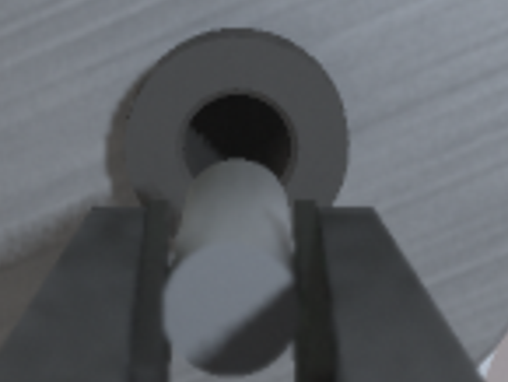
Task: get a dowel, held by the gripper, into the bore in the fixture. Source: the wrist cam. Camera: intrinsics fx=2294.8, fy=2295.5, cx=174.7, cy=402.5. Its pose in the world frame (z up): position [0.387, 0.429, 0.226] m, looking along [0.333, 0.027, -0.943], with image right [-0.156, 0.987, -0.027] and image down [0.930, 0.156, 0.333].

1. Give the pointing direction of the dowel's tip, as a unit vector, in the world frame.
[0.12, 0.03, -0.99]
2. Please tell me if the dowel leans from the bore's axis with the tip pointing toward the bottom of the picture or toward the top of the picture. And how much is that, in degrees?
7° down
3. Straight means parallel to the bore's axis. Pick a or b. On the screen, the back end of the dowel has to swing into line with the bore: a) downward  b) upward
a
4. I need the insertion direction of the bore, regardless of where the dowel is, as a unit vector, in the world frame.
[0.00, 0.00, -1.00]
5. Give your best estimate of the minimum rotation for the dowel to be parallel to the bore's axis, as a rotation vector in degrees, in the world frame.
[-1, 7, 0]
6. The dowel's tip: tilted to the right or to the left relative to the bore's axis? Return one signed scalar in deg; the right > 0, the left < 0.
0
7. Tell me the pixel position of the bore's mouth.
[236, 149]
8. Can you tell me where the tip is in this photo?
[236, 211]
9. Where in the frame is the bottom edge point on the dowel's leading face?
[235, 262]
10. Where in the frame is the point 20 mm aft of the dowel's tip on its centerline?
[234, 247]
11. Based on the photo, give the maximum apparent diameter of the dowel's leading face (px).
104
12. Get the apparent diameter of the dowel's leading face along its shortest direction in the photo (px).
102
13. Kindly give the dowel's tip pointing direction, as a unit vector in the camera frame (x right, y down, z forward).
[0.03, -0.21, 0.98]
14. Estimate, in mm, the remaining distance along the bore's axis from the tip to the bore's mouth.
Can't tell exactly from nearly end-on: roughly 15 to 37 mm. A look from the side would help.
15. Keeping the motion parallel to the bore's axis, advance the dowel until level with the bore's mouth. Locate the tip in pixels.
[236, 149]
